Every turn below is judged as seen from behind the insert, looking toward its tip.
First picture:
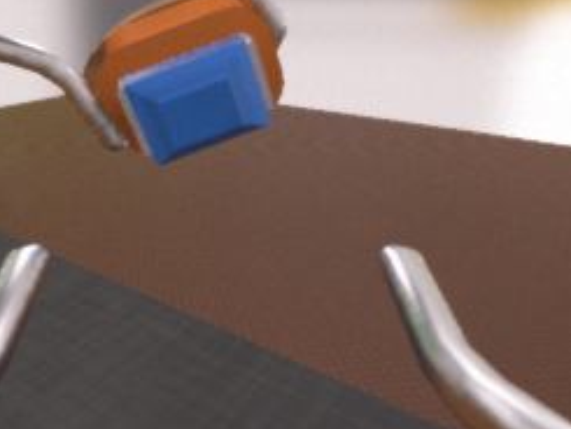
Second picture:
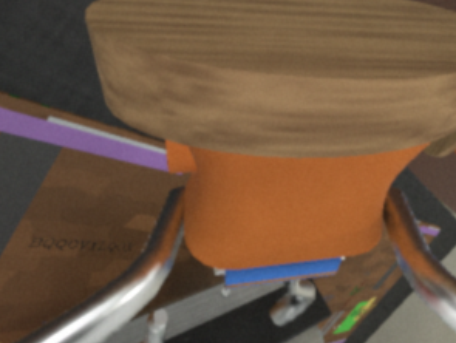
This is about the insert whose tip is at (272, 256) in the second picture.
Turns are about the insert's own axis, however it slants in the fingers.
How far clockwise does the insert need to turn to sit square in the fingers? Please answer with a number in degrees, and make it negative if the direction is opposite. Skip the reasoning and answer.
+12
